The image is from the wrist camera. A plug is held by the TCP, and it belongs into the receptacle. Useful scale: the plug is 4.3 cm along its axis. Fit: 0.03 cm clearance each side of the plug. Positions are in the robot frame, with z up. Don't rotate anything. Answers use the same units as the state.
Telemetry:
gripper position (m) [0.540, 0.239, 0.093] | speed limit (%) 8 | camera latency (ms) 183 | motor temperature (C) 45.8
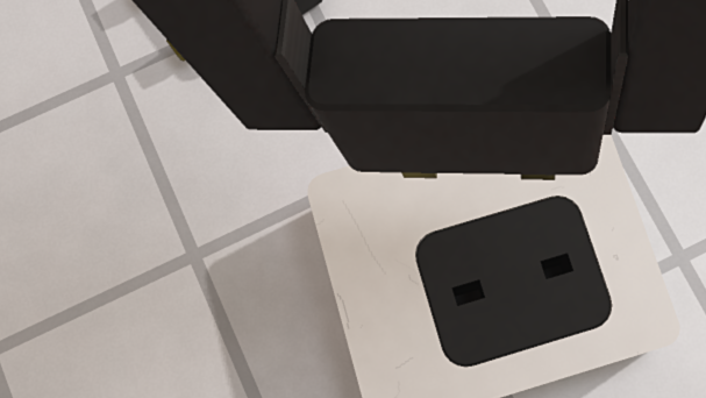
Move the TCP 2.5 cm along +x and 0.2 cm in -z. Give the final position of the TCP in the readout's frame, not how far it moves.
[0.565, 0.239, 0.091]
